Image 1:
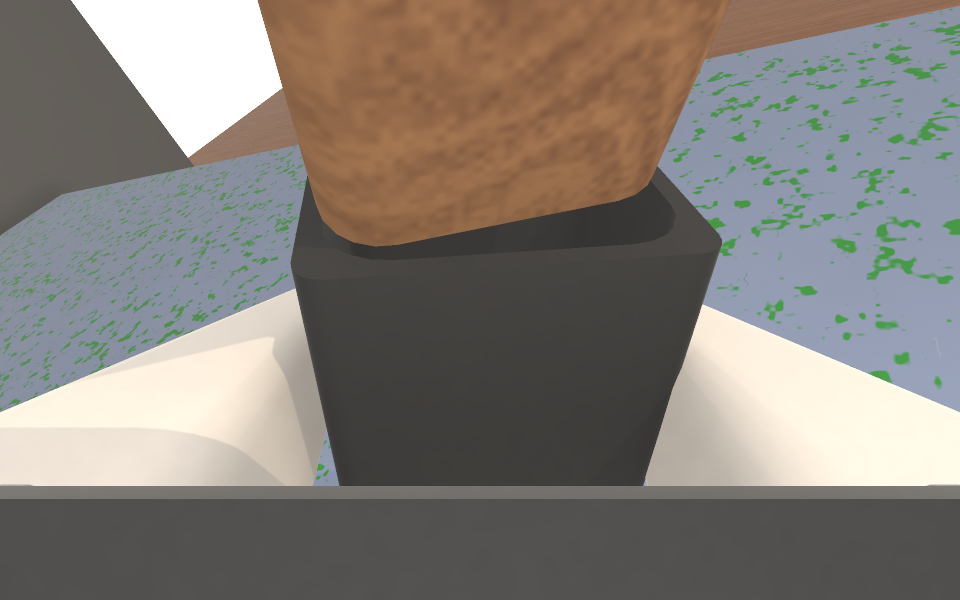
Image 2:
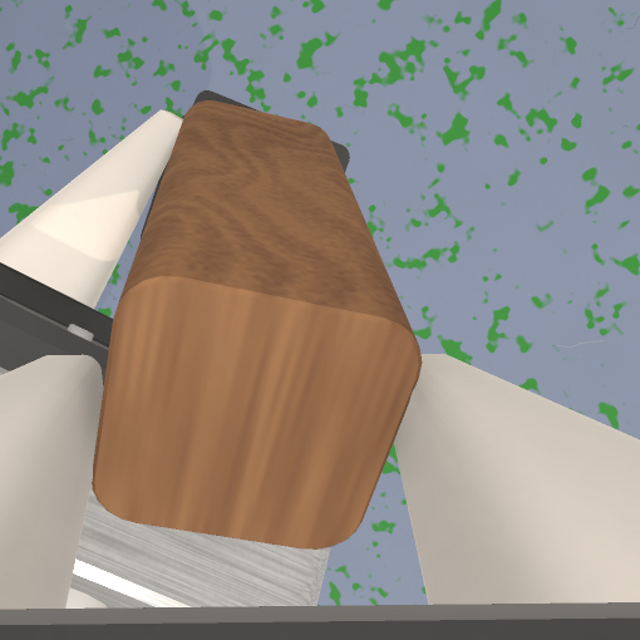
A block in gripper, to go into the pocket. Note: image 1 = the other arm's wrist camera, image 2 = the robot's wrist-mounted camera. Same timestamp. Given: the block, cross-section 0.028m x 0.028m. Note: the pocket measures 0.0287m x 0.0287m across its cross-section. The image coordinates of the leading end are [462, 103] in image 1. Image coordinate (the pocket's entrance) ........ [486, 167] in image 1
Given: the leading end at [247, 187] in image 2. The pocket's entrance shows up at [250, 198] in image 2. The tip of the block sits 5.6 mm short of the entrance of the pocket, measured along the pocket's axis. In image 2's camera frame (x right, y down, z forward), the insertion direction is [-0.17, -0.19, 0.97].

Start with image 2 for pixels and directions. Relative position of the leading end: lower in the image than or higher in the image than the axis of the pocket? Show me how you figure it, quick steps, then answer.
Leading end at [247, 187], pocket at [250, 198]
Gap along the axis ≈ 5.6 mm
Pushed straight in, it lands at [243, 189]
Its miss has a component of 9.9 px up in the image
Scale that way ≈ 5.23 px/mm
Offset = 9.9 / 5.23 = 1.9 mm
Answer: Higher

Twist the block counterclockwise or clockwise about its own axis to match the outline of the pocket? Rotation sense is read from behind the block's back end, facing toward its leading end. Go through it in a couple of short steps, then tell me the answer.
Across its leading end, its midline runs from [176, 171] to [316, 202]
Matched to the pocket, that would run from [179, 160] to [313, 212]
So it's rolled about 9° counterclockwise
Answer: Clockwise

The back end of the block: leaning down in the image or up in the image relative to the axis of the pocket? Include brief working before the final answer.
Leading end at [247, 187]
50 mm back along its center line: [248, 298]
If it were straight, that would be at [307, 163]
The difference has a component of 135.4 px down in the image
At about 8.08 px/mm, that's 135.4 / 8.08 = 16.8 mm
Its back end leans asin(16.8 / 50) = 20° that way, so its leading end points up in the image
Answer: Down

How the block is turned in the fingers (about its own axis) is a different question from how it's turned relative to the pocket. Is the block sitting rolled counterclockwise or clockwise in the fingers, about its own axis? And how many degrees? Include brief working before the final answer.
Across its leading end, its midline runs from [176, 171] to [316, 202]
Square in the fingers, that would run from [175, 187] to [319, 187]
So it's rolled about 12° clockwise
Answer: Clockwise, 12°

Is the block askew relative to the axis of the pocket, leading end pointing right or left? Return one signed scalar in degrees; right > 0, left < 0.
8

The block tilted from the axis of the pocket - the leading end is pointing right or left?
Right
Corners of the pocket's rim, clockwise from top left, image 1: [335, 116], [589, 108], [700, 239], [316, 265]
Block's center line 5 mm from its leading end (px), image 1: [464, 53]
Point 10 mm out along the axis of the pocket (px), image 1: [489, 54]
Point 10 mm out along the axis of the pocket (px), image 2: [259, 196]
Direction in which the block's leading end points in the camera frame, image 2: [-0.02, -0.51, 0.86]
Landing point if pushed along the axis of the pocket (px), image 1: [462, 162]

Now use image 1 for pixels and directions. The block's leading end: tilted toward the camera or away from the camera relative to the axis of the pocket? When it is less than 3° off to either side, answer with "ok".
Away

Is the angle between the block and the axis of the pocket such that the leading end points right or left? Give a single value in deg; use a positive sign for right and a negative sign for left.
-2

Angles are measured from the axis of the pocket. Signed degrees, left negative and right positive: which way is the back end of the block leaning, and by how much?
+2°
